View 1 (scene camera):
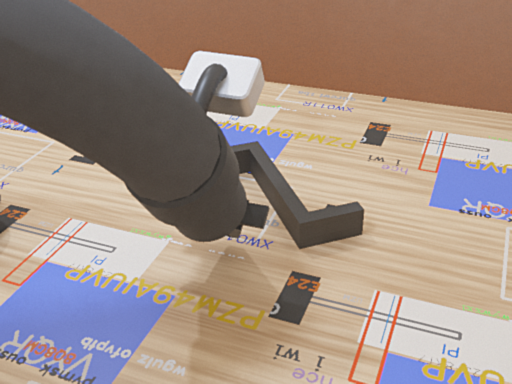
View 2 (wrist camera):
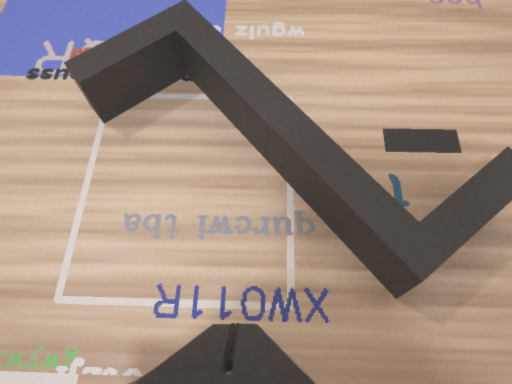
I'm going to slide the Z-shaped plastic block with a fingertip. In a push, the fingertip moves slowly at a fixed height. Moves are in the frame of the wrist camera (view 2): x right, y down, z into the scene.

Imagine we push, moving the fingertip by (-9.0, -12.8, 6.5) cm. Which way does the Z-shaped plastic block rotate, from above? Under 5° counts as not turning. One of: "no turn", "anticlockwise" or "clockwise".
clockwise
